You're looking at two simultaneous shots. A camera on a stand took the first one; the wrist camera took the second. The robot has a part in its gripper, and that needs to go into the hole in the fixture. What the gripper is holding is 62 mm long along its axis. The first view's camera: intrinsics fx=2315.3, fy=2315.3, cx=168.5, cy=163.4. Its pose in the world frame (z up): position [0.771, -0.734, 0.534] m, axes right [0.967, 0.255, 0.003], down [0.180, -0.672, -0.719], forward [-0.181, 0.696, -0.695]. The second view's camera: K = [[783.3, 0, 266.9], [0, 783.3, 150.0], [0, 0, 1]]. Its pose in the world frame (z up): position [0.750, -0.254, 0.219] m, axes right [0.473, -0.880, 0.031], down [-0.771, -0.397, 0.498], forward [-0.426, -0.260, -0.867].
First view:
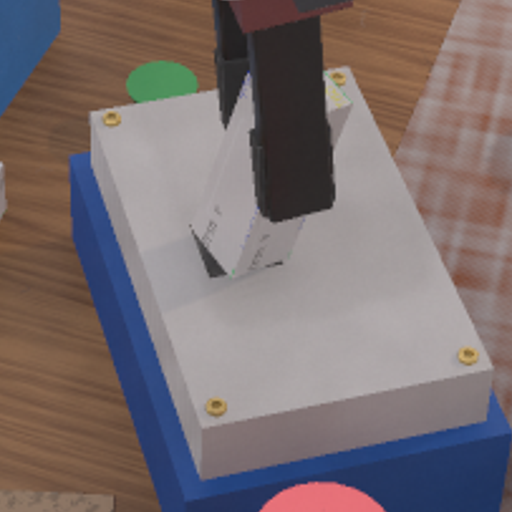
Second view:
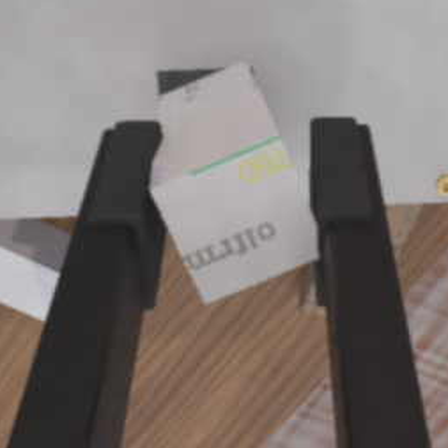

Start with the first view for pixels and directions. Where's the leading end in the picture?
(239, 242)
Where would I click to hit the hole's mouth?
(235, 244)
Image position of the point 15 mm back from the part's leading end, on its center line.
(253, 207)
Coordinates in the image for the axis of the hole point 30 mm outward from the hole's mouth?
(238, 169)
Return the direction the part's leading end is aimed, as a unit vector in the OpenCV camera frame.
[-0.24, 0.68, 0.69]
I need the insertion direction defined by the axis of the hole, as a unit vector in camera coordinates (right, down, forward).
[0.00, 0.72, 0.70]
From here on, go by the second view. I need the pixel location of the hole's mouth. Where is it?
(207, 112)
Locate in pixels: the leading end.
(221, 119)
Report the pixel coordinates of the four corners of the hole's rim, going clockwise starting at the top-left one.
(156, 70), (253, 67), (256, 151), (165, 154)
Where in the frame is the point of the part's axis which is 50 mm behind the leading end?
(235, 194)
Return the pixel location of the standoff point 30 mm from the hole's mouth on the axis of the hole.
(202, 181)
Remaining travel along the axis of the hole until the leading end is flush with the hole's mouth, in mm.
3.8 mm
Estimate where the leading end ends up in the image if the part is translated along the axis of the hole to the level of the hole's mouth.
(221, 111)
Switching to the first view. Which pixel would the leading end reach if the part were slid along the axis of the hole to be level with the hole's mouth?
(239, 252)
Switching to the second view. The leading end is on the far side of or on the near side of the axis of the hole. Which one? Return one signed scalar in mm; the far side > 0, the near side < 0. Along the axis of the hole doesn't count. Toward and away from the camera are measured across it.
-0.4
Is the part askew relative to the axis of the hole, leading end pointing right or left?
Left
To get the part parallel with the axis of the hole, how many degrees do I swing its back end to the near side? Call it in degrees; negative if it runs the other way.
-13
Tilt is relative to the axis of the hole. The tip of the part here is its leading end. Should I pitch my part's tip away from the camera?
No.
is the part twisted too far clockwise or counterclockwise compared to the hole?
counterclockwise
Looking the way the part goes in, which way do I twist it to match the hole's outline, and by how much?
Clockwise, 20°
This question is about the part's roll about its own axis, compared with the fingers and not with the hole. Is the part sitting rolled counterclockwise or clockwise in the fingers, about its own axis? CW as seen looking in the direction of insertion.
Counterclockwise
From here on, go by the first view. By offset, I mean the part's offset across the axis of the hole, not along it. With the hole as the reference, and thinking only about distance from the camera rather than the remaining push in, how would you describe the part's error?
Closer to the camera than the target
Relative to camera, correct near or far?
Far
